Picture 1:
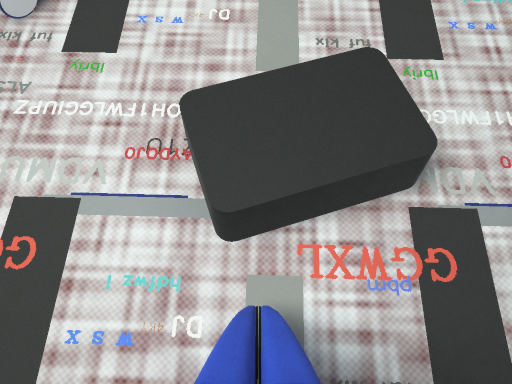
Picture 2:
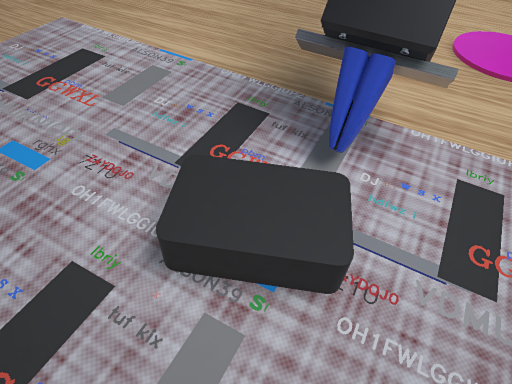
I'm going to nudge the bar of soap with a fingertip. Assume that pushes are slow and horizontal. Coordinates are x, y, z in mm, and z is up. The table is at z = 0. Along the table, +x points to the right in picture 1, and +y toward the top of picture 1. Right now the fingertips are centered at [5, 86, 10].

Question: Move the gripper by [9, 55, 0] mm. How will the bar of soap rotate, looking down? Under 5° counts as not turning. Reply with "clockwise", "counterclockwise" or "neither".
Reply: clockwise
